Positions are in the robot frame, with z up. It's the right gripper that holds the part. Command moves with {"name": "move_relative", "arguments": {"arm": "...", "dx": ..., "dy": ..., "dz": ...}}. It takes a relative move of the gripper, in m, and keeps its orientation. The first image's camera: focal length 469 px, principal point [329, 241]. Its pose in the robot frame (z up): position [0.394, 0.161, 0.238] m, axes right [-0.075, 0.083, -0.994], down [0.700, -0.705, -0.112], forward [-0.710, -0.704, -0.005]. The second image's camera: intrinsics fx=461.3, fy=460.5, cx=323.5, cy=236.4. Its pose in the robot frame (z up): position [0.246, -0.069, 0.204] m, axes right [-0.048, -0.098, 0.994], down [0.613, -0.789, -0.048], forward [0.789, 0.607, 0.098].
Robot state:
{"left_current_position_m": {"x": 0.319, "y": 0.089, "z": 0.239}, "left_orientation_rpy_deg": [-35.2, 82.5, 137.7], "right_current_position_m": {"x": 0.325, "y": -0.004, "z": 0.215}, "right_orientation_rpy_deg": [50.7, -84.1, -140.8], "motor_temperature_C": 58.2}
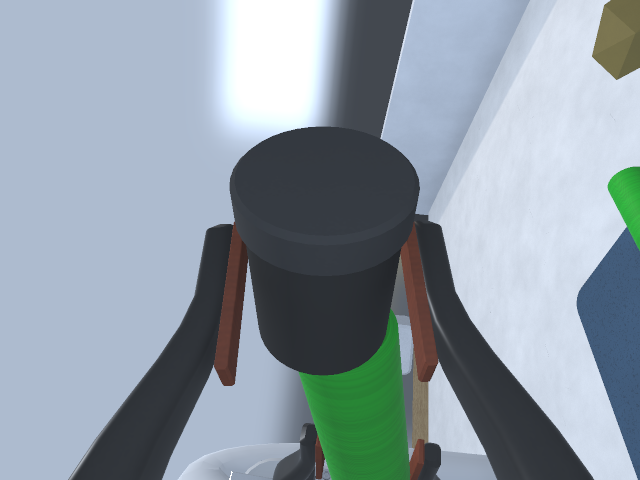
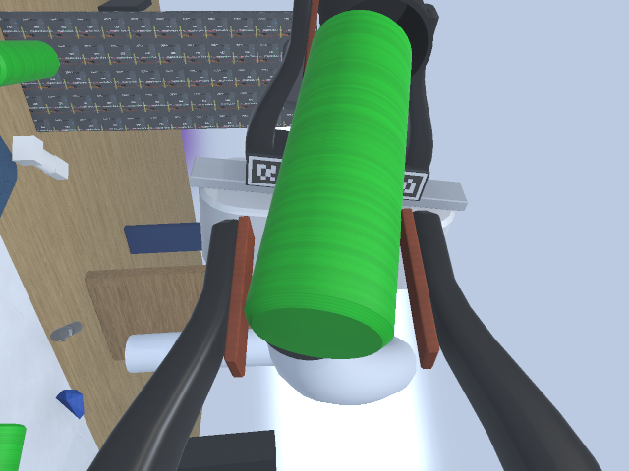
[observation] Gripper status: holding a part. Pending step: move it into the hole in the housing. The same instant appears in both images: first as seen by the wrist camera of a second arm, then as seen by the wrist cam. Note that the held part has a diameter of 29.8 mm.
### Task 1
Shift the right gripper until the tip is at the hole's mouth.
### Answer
{"name": "move_relative", "arguments": {"arm": "right", "dx": 0.001, "dy": 0.003, "dz": 0.005}}

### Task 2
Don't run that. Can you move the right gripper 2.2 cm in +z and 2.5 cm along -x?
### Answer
{"name": "move_relative", "arguments": {"arm": "right", "dx": -0.025, "dy": 0.000, "dz": 0.022}}

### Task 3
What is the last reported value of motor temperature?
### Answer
58.2 C
